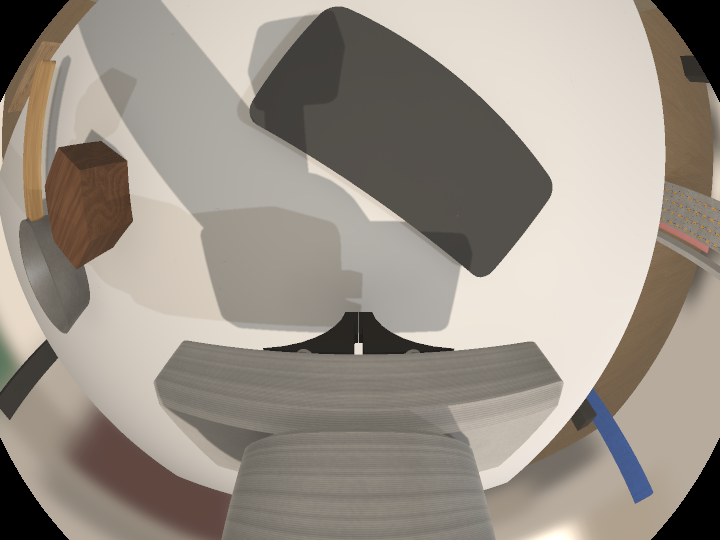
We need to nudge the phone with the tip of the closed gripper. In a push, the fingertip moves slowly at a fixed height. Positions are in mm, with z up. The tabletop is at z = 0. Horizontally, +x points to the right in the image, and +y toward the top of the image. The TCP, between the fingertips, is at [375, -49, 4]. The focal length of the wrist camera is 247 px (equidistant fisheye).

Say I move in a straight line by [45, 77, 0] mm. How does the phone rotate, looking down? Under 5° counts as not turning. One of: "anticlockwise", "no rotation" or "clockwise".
anticlockwise

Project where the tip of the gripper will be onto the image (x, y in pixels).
[462, 164]

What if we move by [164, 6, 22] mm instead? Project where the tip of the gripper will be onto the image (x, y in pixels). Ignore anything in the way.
[605, 312]
